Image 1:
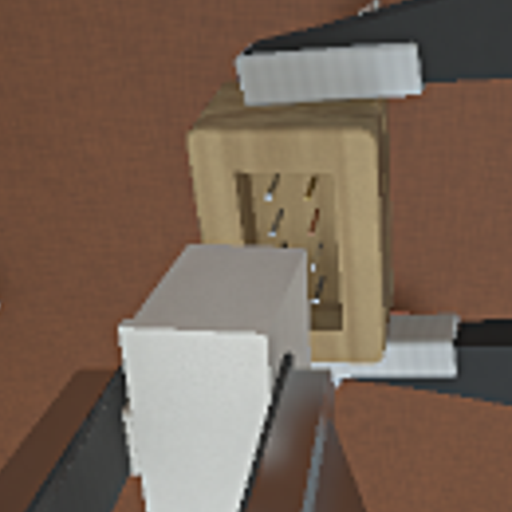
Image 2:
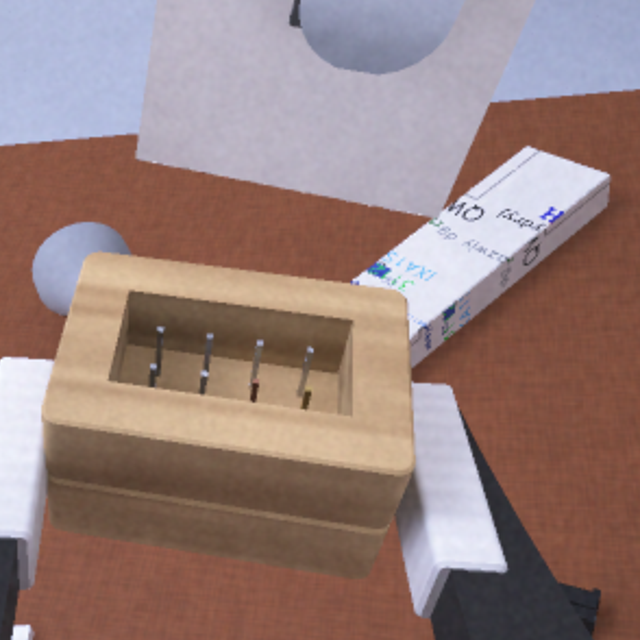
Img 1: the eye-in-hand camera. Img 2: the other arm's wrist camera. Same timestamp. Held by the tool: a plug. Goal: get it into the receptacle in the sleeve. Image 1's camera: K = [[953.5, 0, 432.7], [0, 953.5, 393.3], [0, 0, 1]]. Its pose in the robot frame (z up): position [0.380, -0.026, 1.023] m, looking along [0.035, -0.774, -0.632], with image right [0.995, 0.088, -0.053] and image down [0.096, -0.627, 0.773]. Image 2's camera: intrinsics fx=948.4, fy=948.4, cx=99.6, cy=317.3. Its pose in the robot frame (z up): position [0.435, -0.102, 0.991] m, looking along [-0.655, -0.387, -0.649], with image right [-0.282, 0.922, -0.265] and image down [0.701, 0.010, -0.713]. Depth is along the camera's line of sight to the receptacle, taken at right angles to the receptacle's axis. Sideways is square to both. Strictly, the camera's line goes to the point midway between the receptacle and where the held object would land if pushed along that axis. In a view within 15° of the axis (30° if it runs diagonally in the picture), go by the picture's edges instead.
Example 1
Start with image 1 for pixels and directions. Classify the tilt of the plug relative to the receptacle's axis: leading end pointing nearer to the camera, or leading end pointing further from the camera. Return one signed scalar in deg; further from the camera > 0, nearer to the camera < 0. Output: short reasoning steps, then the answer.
If it were straight, the plug would be seen about 34° from end-on
It's seen about 30° from end-on
Its tail end leans 34 - 30 = 4° nearer to the camera, so its leading end points further from the camera
Final answer: 4
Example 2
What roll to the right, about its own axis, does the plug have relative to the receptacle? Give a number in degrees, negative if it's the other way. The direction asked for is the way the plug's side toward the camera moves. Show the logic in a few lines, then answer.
Across its leading end, its midline runs from (200,339) to (310,345)
Matched to the receptacle, that would run from (200,341) to (310,343)
So it's rolled about 1° to the right
Final answer: 1
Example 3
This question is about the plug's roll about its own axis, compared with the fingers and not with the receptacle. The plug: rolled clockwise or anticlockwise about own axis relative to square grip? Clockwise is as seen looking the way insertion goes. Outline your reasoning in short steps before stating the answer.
Across its leading end, its midline runs from (200,339) to (310,345)
Square in the fingers, that would run from (200,341) to (310,343)
So it's rolled about 2° clockwise
Final answer: clockwise
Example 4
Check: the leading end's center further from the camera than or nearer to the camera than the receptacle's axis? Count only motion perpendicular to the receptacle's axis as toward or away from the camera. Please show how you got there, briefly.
Image 1: leading end at (255,342), receptacle at (291,255)
Image 2: leading end at (290,144), receptacle at (234,349)
Let g be the gap along the axis, d the offset away from image 1's camera, and s the offset to the right in image 1
s ≈ -0.9 mm
In image 1 it looks 12.2 mm out along the axis: 0.47 g + 0.88 d + 0.01 s = 12.2
In image 2 it looks 19.9 mm out along the axis: 0.67 g + 0.26 d - 0.7 s = 19.9
Solving: g = 29.5 mm, d = -1.9 mm
Final answer: nearer
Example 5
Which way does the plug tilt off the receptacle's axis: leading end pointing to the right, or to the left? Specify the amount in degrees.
right, 3°
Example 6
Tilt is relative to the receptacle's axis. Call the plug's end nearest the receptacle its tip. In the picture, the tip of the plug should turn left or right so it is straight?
left
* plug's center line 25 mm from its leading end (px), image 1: (205,448)
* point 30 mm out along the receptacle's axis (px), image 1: (256,358)
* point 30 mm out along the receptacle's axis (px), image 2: (266,137)
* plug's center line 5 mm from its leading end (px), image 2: (302,98)
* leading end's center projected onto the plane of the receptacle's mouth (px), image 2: (253,352)
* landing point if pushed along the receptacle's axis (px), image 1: (290,242)
